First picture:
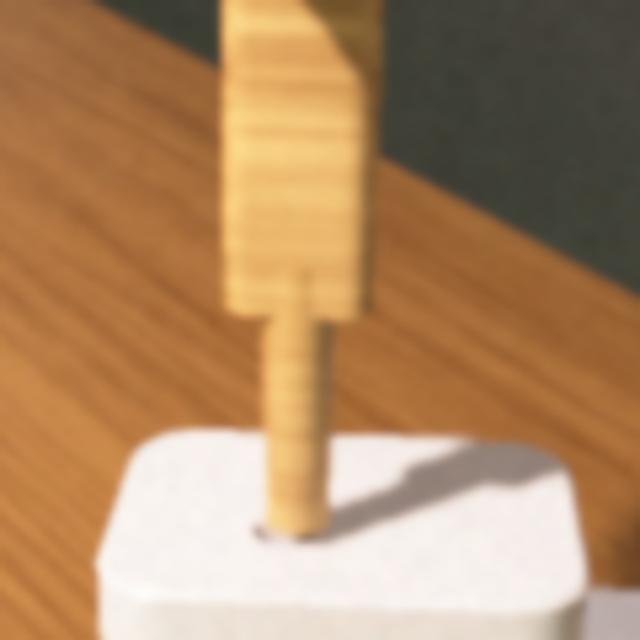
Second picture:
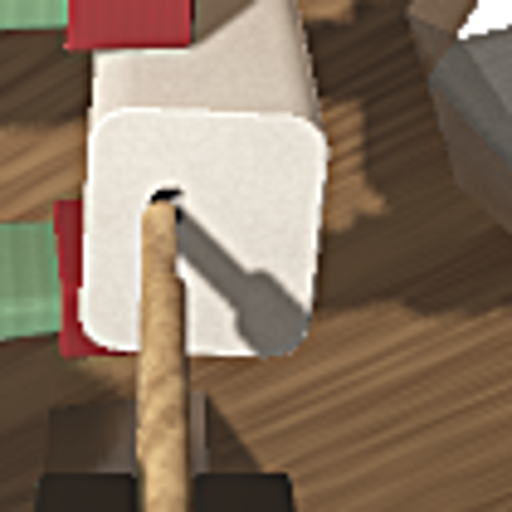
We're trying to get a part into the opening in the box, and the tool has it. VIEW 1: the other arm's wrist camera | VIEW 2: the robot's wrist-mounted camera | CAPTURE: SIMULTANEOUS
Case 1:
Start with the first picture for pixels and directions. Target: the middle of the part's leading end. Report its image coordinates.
x=296, y=521
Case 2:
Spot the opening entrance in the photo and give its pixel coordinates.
x=285, y=531
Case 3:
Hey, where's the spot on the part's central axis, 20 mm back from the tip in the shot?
x=300, y=222
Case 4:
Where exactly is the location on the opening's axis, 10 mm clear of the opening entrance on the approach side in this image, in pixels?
x=286, y=389
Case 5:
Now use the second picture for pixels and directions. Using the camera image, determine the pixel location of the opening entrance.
x=170, y=205
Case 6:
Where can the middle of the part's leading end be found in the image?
x=162, y=218
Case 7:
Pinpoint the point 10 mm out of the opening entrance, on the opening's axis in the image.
x=172, y=265
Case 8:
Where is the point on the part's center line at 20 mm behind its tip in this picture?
x=163, y=350
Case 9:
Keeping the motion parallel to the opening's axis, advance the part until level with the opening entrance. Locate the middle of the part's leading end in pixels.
x=162, y=211
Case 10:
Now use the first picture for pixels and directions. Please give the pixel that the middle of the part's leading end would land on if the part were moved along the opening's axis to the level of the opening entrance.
x=296, y=537
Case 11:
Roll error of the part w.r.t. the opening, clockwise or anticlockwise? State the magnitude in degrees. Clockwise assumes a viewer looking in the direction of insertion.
Can't tell exactly from this view: probably between 13° clockwise and 15° anticlockwise. A closer look or another angle would help.
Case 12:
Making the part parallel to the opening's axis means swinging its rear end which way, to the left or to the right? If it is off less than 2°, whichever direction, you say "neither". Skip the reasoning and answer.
neither
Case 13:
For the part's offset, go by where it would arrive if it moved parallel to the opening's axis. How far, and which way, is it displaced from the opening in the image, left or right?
1 mm right
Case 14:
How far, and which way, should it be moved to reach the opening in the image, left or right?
1 mm left
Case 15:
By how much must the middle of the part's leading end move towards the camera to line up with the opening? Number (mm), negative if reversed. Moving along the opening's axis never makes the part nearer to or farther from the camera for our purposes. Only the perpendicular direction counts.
-1
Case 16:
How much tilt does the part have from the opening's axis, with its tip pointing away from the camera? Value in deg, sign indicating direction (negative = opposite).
0
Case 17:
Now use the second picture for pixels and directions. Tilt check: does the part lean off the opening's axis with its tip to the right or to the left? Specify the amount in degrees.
0°
